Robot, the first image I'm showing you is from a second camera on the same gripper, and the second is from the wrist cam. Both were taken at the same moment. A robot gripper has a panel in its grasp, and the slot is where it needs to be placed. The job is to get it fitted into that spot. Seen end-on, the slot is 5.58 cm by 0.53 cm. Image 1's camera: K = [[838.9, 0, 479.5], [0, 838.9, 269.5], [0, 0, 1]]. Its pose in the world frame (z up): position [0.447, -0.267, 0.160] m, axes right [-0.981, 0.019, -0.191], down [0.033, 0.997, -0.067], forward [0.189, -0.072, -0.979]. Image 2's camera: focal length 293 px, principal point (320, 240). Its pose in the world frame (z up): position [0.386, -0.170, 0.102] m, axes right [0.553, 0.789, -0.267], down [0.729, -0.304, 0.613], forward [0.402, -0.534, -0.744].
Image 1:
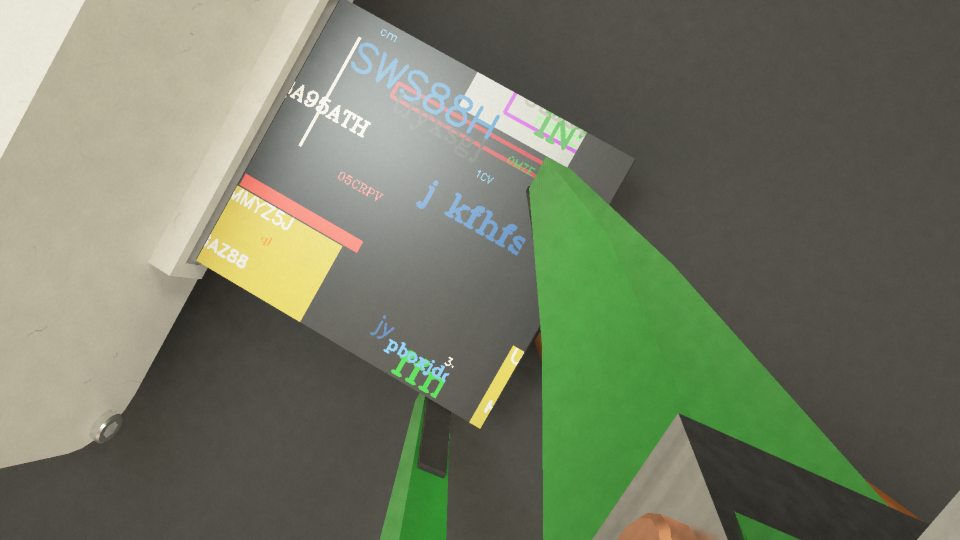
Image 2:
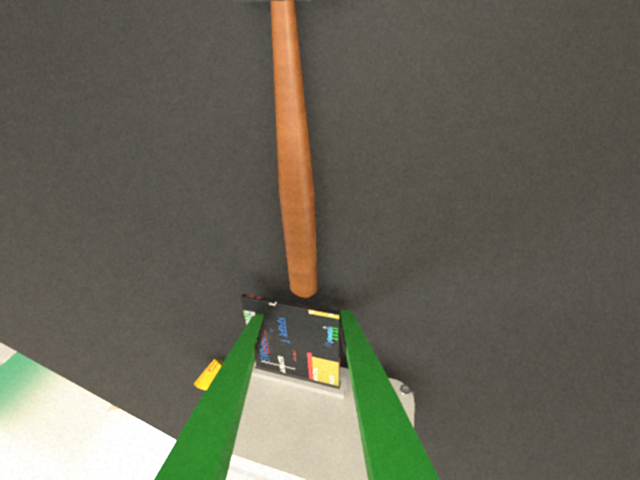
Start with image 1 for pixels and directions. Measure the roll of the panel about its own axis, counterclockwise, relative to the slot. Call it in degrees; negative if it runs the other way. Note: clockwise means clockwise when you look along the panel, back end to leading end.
0

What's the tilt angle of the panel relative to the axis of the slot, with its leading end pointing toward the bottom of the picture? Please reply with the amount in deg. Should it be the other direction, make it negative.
0

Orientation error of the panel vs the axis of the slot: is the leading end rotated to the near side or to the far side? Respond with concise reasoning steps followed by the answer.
Leading end at (270, 130)
50 mm back along its center line: (510, 268)
If it were straight, that would be at (508, 264)
The difference has a component of 5.7 px to the far side
At about 1.0 px/mm, that's 5.7 / 1.0 = 5.7 mm
Its back end leans asin(5.7 / 50) = 7° that way, so its leading end points to the near side
Answer: Near side

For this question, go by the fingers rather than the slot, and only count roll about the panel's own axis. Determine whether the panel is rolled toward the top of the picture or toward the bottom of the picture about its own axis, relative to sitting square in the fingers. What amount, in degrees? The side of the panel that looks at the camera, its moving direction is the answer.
Up, 18°
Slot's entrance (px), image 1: (267, 128)
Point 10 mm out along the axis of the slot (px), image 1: (312, 154)
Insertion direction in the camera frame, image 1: [-0.85, -0.48, 0.20]
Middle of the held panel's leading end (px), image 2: (296, 373)
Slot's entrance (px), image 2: (296, 374)
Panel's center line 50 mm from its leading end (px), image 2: (290, 316)
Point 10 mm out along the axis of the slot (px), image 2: (294, 366)
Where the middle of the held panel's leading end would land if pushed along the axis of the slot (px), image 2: (296, 373)
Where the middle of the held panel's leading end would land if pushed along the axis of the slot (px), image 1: (267, 129)

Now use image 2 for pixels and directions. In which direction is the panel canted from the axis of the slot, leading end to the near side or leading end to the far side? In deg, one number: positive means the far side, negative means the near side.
-5

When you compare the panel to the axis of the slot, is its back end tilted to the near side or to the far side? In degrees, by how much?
Far side, 5°
